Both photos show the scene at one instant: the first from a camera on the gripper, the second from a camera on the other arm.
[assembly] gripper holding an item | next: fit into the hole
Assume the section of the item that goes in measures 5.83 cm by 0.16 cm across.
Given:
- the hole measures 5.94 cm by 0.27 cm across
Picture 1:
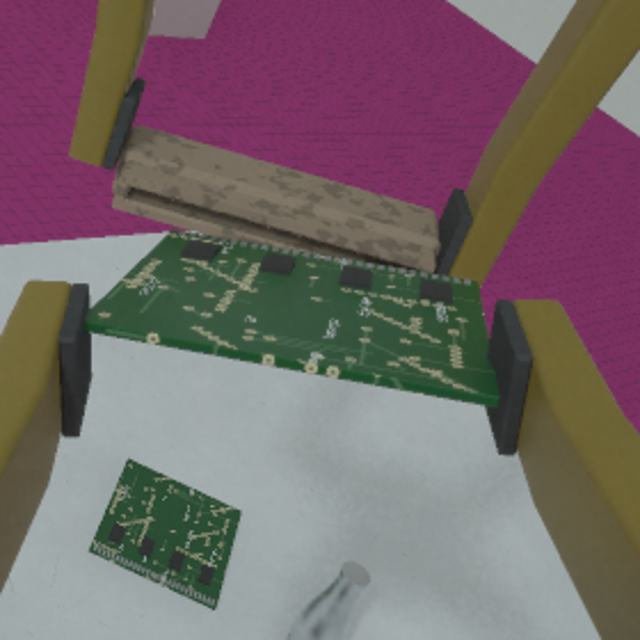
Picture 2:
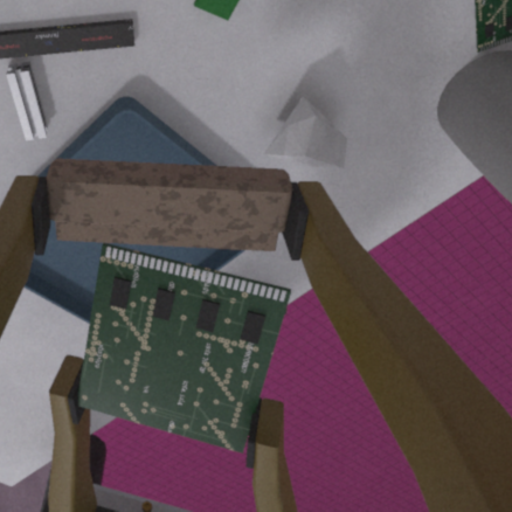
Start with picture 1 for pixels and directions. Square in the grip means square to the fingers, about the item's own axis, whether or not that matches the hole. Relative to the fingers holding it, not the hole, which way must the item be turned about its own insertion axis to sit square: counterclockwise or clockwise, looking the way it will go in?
Counterclockwise

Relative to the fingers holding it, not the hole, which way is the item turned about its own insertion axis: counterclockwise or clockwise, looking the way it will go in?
Clockwise

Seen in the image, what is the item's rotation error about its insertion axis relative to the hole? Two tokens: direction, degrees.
anticlockwise 9

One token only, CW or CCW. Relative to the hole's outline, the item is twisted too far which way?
CCW

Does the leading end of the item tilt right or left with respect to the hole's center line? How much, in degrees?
5° right

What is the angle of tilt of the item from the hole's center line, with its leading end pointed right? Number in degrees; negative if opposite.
5

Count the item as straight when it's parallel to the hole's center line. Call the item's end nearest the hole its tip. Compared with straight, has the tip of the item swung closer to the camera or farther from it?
farther

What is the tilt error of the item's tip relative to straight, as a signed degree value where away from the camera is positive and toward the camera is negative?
+14°
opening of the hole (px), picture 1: (273, 236)
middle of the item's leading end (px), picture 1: (321, 258)
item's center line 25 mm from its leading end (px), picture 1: (309, 291)
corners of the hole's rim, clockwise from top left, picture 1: (129, 188), (420, 272), (415, 283), (126, 200)
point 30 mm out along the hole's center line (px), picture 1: (263, 312)
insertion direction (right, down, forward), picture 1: [0.11, -0.45, 0.88]
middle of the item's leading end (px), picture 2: (195, 266)
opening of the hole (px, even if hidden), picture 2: (165, 237)
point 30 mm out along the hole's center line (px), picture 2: (161, 307)
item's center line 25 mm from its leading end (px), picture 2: (179, 333)
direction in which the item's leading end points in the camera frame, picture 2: [0.16, -0.92, -0.36]
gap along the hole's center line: 8.6 mm
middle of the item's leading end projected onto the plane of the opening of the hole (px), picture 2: (197, 244)
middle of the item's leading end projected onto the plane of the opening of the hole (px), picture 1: (322, 238)
